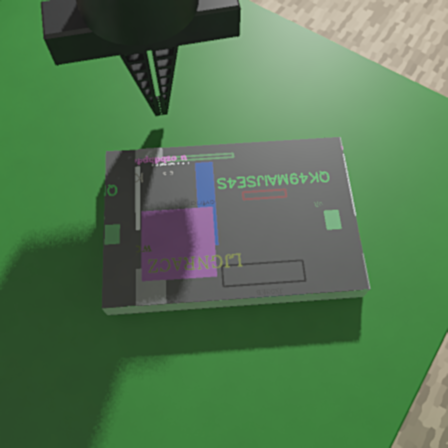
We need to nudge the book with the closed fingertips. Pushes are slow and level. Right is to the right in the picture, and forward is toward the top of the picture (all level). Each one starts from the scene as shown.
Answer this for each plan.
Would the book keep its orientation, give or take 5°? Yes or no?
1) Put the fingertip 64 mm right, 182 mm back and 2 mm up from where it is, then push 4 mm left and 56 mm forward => Yes
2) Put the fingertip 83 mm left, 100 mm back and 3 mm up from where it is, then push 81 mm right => Yes
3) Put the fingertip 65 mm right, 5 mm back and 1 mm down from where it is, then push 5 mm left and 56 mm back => Yes
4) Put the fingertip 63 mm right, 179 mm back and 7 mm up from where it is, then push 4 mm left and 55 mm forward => Yes
